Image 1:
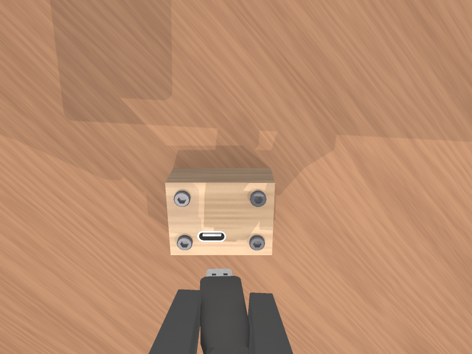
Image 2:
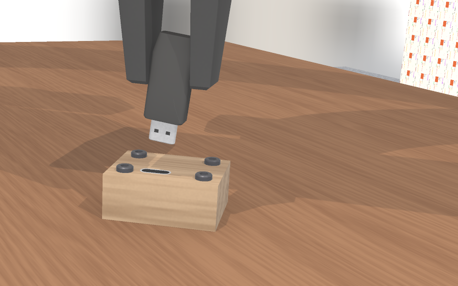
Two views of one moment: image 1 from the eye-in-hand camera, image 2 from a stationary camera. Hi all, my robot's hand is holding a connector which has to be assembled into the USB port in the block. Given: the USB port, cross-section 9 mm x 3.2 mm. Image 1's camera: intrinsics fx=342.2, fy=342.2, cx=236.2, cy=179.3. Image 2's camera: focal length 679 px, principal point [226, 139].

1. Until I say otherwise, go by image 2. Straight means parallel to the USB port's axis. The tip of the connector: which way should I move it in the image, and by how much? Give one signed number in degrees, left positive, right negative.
-6°

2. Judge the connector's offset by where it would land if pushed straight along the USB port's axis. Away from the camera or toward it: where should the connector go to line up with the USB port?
Away from it

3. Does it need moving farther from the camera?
Yes.

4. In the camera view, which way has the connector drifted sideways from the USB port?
To the right

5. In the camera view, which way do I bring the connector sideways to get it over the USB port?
To the left

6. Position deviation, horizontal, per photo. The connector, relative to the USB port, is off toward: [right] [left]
Right

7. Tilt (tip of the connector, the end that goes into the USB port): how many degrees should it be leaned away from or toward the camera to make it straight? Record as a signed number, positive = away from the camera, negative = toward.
-2°
